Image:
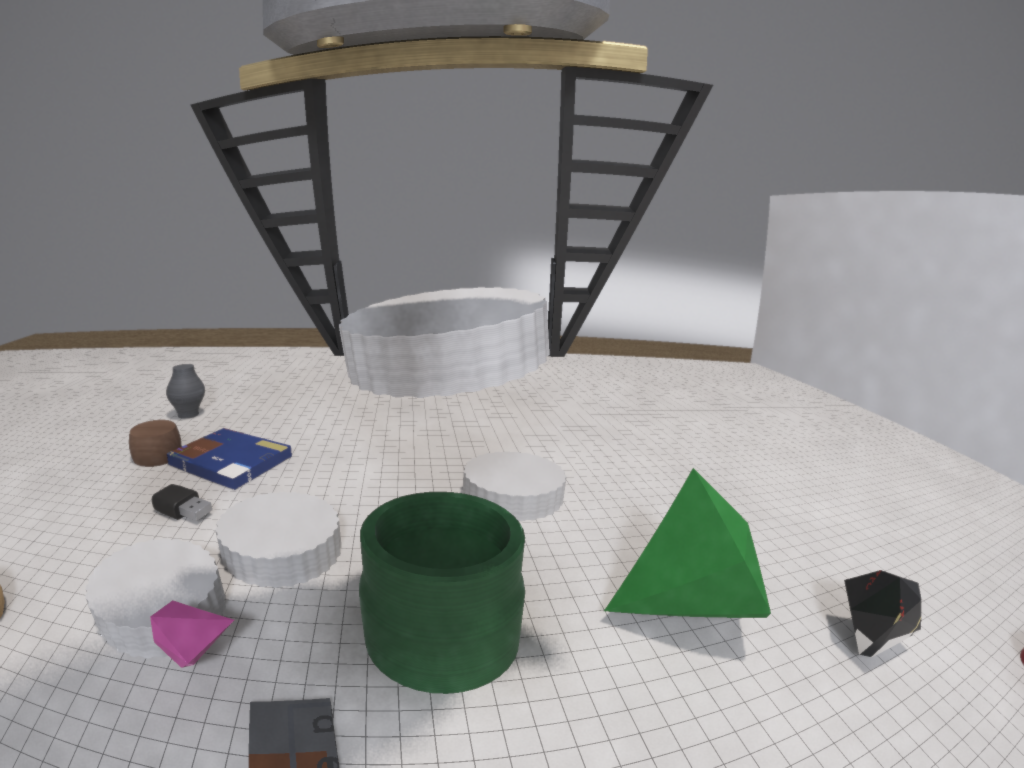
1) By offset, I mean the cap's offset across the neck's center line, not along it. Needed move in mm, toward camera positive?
4.2 mm
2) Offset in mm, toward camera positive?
-4.2 mm
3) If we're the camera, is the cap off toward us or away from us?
away from us
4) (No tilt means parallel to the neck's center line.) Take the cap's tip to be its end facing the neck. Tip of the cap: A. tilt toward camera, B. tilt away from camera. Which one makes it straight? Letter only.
A
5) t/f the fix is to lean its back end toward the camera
false
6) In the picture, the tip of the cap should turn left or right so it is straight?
left
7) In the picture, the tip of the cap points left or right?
right
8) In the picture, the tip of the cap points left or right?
right
